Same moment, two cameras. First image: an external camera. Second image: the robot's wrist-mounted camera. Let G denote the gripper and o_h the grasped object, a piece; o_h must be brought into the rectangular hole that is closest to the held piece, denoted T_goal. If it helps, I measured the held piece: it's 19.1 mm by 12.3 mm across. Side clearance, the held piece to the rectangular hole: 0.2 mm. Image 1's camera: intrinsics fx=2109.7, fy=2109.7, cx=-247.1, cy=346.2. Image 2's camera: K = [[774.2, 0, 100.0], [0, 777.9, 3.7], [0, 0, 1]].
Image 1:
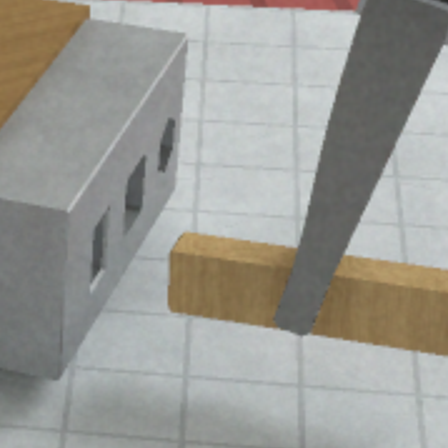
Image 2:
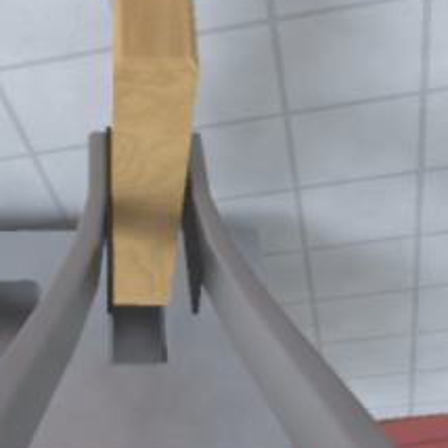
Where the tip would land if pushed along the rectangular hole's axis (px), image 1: (99, 256)
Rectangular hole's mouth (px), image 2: (138, 318)
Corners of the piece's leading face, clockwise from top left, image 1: (179, 236), (177, 289), (167, 305), (169, 252)
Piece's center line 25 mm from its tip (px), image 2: (143, 205)

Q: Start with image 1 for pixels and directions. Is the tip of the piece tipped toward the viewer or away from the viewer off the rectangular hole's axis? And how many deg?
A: 2 degrees away

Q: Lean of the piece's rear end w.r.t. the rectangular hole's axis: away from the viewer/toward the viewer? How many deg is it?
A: 2 degrees toward
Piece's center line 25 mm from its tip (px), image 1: (263, 284)
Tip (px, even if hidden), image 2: (139, 264)
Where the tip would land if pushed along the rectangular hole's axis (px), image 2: (137, 310)
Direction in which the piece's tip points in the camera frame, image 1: [-0.90, -0.16, 0.40]
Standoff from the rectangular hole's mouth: 21.2 mm
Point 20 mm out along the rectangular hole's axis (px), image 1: (169, 263)

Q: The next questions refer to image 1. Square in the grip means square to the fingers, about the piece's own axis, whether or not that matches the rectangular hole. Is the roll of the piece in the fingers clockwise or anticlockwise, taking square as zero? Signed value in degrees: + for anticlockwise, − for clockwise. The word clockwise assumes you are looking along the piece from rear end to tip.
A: -2
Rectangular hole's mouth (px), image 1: (99, 250)
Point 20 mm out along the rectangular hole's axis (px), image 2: (140, 276)
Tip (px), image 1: (173, 271)

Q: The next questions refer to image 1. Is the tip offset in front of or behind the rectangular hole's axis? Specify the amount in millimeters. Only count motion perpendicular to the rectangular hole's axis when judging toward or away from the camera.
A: 1.3 mm behind

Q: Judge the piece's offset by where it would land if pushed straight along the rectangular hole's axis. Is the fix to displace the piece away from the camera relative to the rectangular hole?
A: No

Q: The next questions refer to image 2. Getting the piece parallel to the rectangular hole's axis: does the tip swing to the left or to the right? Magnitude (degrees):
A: 0 degrees
